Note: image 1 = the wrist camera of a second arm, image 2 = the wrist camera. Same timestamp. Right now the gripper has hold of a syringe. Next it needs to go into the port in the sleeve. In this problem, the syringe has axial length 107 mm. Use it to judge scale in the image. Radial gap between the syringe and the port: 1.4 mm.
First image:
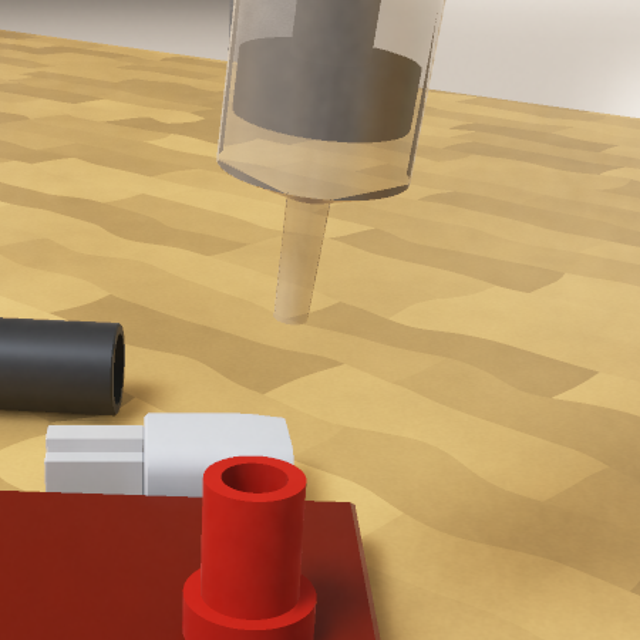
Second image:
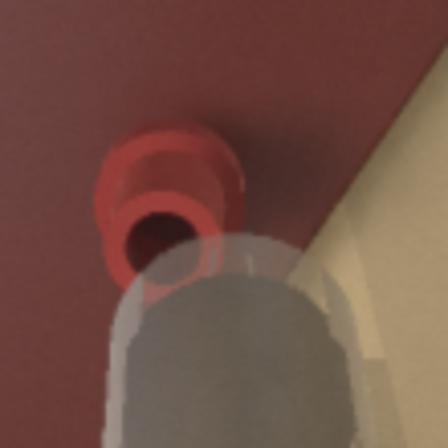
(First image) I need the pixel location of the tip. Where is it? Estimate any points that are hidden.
(290, 317)

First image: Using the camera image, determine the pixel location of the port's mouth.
(254, 477)

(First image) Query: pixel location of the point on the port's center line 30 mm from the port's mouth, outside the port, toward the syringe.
(266, 211)

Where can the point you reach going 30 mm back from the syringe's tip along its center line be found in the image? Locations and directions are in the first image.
(332, 39)

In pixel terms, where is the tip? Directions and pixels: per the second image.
(230, 261)

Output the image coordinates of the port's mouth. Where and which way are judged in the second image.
(163, 248)

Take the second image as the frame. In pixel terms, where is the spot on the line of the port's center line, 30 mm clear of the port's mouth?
(148, 358)

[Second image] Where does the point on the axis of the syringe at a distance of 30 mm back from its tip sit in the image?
(238, 424)

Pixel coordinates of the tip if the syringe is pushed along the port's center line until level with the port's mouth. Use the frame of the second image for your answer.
(232, 208)

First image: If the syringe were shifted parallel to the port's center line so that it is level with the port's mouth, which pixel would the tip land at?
(283, 451)

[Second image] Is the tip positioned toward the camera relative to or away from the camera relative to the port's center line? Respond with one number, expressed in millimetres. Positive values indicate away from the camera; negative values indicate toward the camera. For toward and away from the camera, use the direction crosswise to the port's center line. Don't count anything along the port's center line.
-5

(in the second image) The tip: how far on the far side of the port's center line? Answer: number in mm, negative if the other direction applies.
-5

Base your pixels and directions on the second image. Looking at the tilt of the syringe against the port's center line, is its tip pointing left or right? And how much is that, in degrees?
Left, 2°

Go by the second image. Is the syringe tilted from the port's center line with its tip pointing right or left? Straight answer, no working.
Left

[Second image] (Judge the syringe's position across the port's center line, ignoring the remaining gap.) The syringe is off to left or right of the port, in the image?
Right

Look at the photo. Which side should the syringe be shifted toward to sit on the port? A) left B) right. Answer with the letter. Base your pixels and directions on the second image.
A

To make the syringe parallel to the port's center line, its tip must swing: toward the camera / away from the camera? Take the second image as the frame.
Away

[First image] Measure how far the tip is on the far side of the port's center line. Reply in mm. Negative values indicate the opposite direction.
7

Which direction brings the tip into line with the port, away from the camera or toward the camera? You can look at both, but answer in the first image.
Toward
